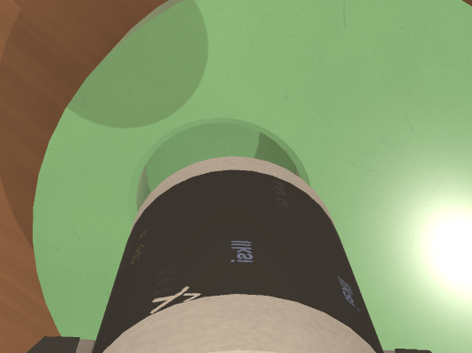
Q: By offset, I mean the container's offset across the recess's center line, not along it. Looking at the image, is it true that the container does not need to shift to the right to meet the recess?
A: Yes
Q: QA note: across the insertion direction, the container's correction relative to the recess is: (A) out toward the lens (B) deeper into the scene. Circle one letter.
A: B
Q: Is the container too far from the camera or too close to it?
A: Too close to the camera, by 12.2 mm.
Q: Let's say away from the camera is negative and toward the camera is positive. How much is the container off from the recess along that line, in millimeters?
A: +12.2 mm
